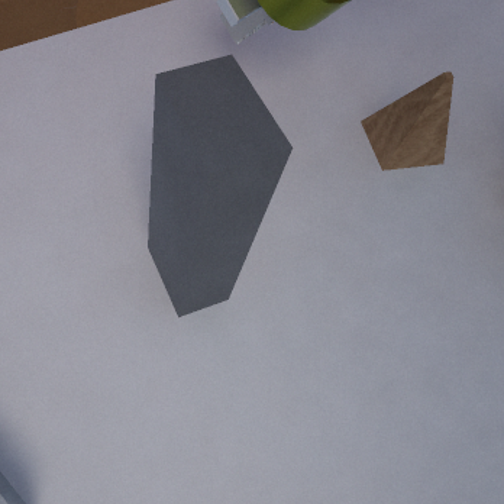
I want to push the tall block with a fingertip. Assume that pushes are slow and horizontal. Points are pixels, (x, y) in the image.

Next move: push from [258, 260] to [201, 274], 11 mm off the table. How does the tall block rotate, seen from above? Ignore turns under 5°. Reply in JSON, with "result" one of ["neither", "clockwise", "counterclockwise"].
{"result": "clockwise"}
